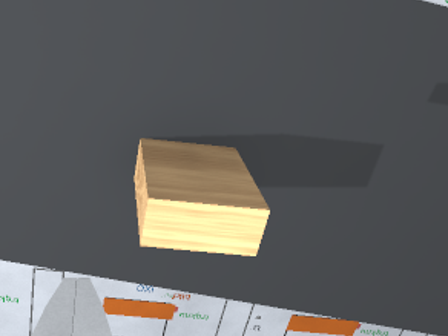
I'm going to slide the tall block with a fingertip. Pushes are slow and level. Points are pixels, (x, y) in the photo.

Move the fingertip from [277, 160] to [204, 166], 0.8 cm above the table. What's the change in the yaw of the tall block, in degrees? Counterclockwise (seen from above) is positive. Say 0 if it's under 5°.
0

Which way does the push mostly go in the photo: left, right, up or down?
left
